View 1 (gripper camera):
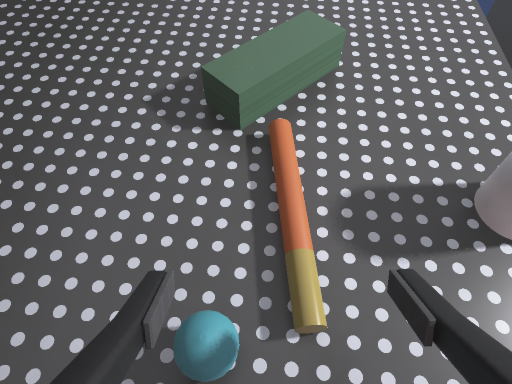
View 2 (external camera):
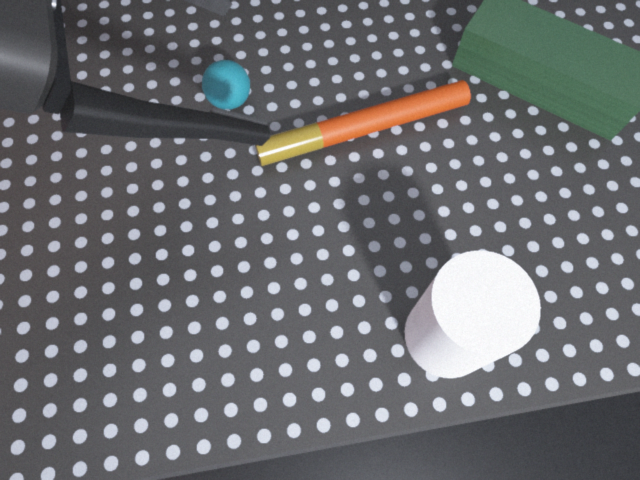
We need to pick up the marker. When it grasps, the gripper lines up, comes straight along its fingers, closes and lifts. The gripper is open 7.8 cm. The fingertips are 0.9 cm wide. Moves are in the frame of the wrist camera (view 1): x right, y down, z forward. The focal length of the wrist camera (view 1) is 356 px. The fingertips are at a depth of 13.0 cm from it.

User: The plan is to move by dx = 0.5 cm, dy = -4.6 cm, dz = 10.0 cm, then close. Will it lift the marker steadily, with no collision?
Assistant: Yes.
